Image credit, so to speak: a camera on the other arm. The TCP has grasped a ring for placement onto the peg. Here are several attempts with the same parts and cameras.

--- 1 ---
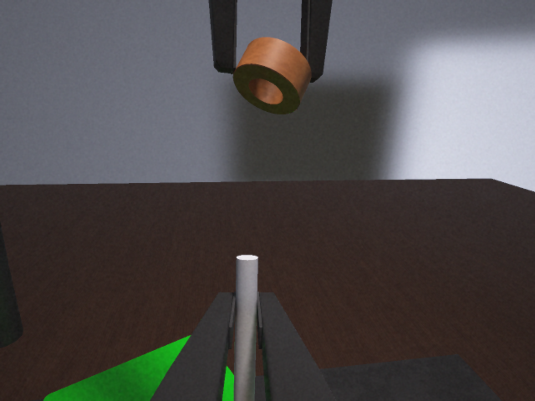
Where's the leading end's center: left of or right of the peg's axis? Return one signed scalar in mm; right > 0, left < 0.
4.9

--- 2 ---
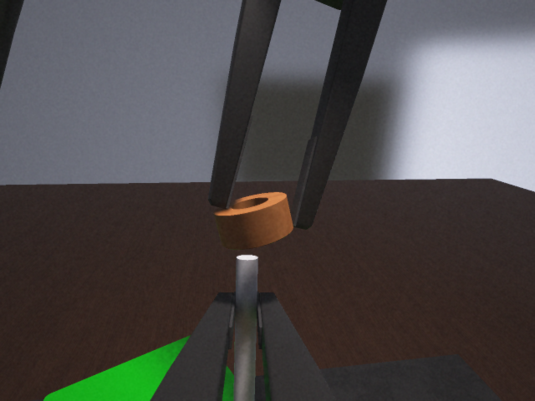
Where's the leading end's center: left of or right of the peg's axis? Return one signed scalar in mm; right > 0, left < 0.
3.3

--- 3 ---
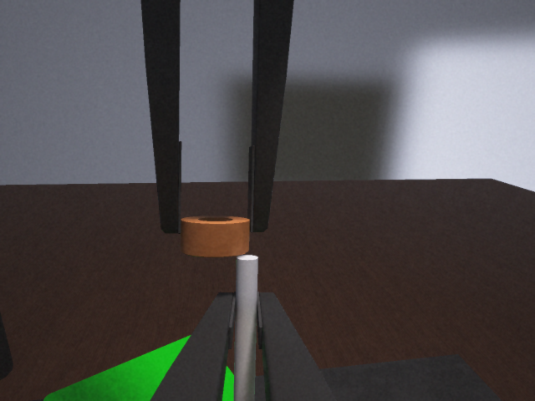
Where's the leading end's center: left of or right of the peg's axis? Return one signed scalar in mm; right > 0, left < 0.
-11.1

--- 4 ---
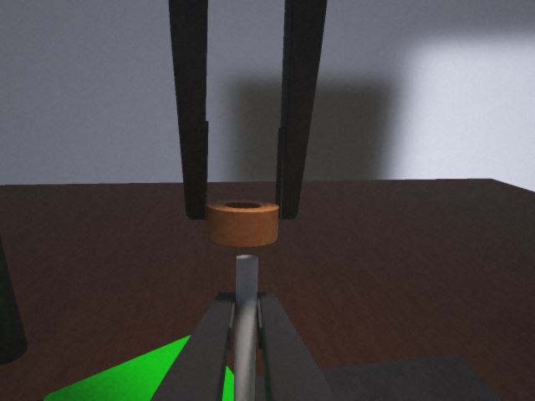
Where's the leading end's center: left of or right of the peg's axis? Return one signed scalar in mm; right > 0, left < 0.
-2.0

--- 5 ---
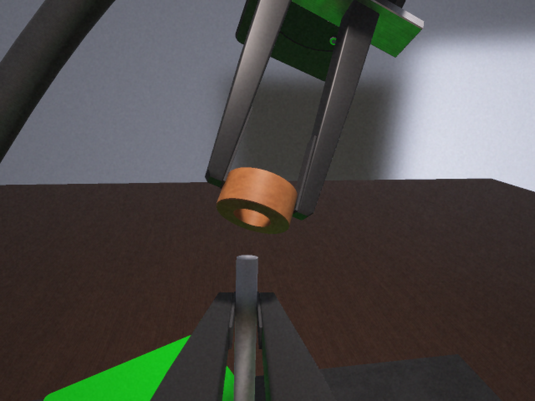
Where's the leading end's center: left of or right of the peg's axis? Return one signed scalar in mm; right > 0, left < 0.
1.3

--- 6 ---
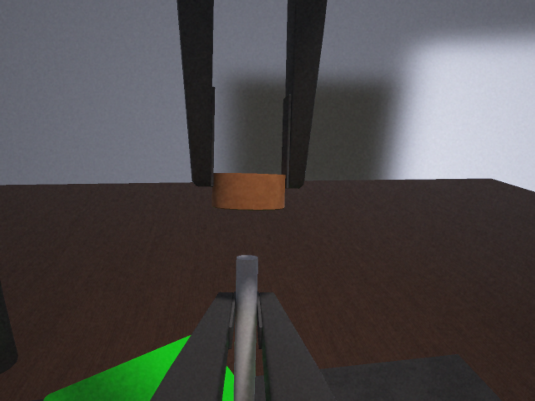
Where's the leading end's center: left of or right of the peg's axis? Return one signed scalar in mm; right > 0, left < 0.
0.0

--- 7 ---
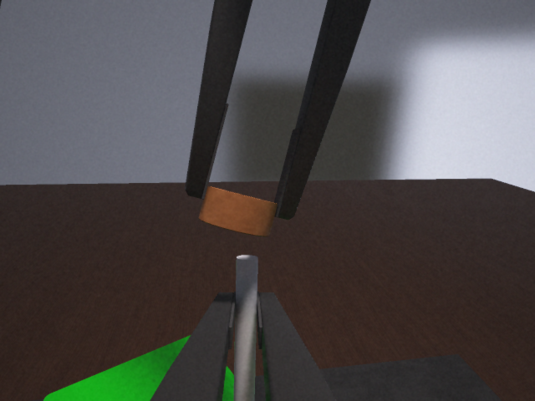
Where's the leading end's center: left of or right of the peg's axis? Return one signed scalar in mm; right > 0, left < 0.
-4.6

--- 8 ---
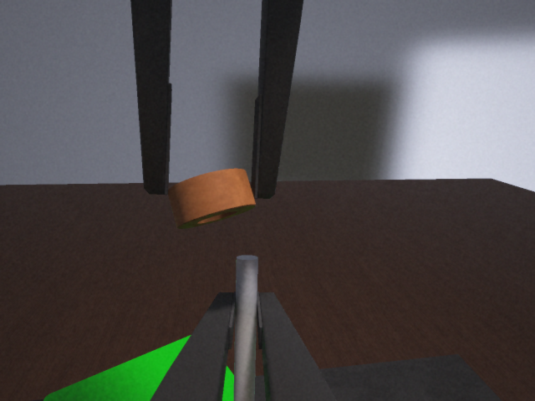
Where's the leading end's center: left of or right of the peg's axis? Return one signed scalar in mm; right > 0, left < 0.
-9.6
